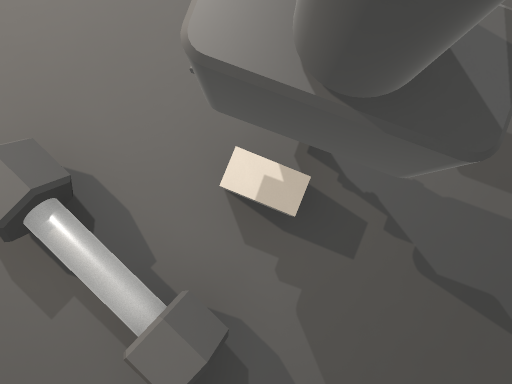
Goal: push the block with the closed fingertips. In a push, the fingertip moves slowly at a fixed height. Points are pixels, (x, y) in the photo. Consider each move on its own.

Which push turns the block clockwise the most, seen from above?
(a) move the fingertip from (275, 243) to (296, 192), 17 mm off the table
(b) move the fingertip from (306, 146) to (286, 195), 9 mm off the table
(b)

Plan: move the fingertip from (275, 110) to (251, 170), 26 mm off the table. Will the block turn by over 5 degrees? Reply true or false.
true

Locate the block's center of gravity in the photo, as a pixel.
(264, 183)
